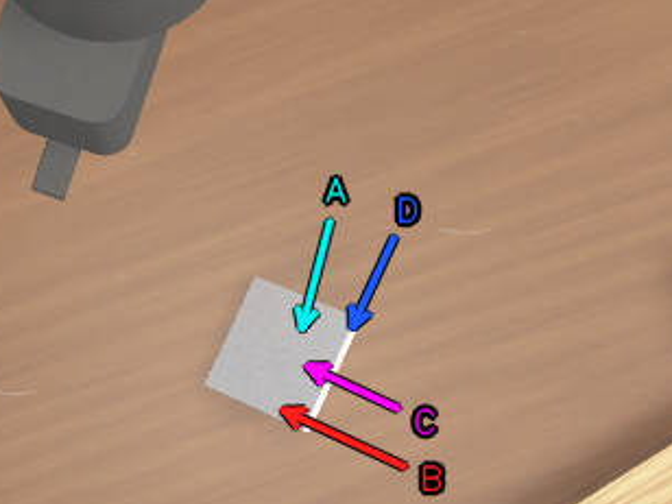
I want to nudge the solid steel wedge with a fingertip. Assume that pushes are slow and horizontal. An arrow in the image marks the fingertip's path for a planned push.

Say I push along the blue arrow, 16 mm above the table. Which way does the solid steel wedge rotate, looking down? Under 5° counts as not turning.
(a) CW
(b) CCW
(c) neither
a
